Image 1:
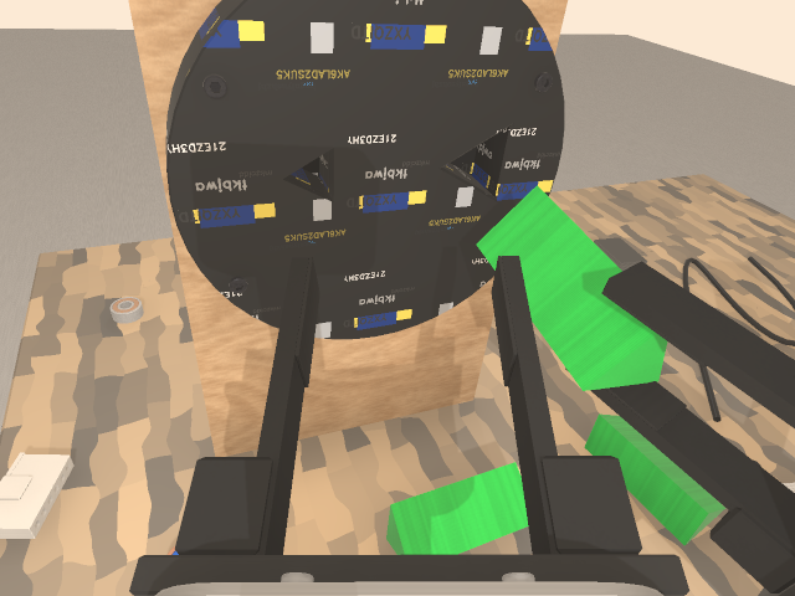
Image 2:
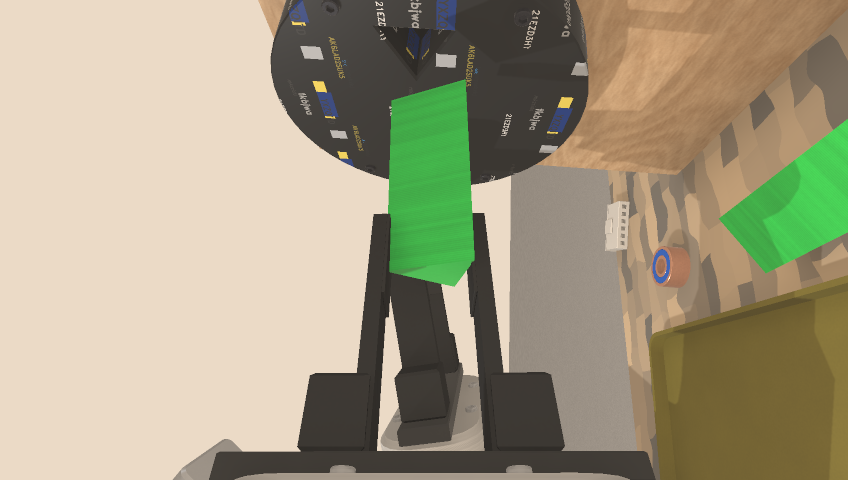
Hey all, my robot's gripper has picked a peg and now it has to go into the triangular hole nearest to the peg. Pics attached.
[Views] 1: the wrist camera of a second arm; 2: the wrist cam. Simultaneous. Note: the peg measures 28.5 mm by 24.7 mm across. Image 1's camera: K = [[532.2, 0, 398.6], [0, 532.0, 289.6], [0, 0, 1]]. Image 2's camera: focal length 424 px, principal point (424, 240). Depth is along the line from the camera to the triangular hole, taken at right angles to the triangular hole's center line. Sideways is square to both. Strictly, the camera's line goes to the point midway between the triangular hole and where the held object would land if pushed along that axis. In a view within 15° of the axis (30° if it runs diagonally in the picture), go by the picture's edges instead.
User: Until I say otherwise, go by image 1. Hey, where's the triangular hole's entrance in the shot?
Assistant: (484, 165)
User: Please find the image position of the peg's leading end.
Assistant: (518, 226)
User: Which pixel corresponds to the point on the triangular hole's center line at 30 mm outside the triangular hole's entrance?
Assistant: (524, 200)
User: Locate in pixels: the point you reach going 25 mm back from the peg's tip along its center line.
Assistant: (555, 269)
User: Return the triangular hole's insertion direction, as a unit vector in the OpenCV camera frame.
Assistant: [-0.34, -0.57, 0.75]
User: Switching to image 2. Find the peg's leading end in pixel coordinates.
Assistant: (435, 104)
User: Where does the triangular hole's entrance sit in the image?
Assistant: (415, 47)
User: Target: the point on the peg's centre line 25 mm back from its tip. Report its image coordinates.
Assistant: (436, 161)
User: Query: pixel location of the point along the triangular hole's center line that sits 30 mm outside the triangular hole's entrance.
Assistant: (406, 107)
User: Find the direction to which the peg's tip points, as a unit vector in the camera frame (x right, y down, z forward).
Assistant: [0.00, -0.93, 0.38]
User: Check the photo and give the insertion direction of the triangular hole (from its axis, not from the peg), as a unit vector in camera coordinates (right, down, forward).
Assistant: [0.09, -0.92, 0.38]
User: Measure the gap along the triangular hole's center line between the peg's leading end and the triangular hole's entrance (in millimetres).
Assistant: 28.7
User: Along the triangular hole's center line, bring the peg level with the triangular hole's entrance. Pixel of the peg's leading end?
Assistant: (441, 47)
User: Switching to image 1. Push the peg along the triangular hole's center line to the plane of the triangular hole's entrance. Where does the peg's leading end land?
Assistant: (481, 191)
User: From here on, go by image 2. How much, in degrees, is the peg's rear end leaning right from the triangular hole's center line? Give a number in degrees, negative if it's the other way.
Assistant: 5.5
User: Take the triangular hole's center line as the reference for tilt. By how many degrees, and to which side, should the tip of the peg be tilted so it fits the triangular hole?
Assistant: 5.5° to the right
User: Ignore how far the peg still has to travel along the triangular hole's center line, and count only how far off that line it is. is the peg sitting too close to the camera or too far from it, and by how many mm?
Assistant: too close to the camera, 2.0 mm
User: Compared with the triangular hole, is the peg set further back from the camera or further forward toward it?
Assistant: Further forward
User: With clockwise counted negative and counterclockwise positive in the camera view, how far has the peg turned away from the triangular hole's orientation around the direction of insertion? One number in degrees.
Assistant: +21.3°
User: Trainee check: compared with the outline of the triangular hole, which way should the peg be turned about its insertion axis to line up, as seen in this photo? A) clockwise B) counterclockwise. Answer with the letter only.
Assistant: A
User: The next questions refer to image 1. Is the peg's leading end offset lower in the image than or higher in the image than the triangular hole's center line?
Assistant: lower
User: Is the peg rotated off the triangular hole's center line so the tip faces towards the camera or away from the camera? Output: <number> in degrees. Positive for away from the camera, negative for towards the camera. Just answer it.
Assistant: -3.4
